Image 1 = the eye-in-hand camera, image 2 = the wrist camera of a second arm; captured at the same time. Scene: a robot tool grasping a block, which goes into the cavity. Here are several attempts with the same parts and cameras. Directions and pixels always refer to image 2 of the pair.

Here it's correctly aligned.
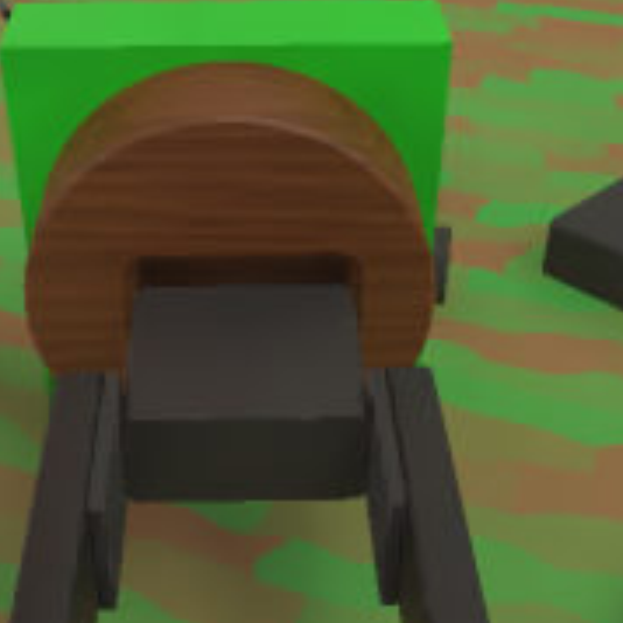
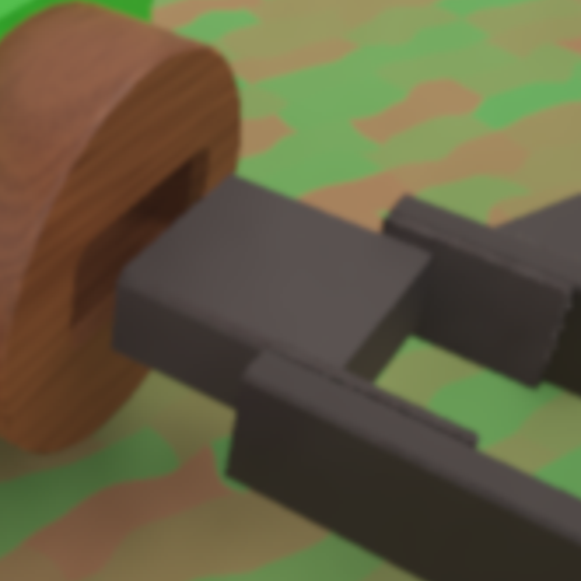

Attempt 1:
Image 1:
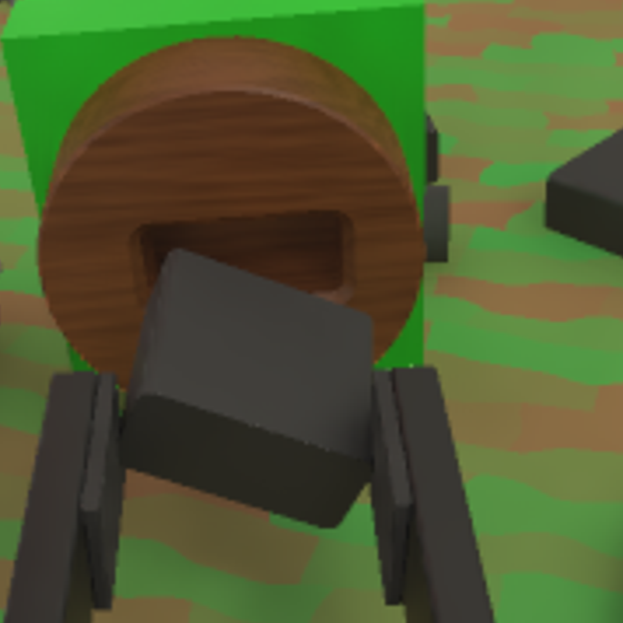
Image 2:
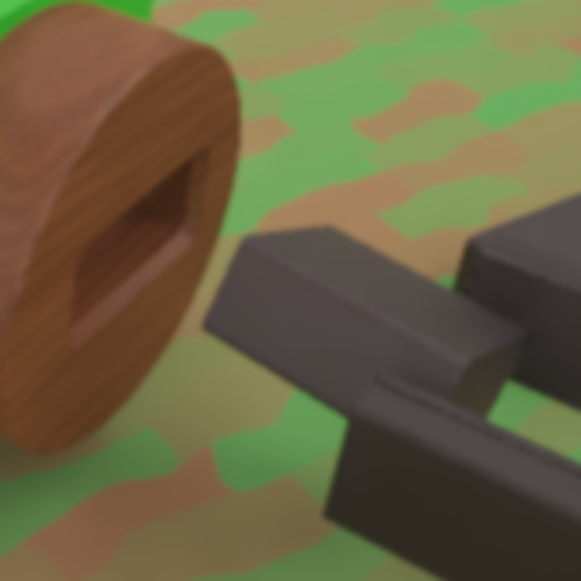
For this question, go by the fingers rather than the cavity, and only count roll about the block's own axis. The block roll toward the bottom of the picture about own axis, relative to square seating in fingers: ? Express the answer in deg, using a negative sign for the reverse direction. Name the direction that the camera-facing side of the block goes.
-21
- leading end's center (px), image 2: (270, 274)
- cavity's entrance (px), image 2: (143, 244)
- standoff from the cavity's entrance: 20.3 mm
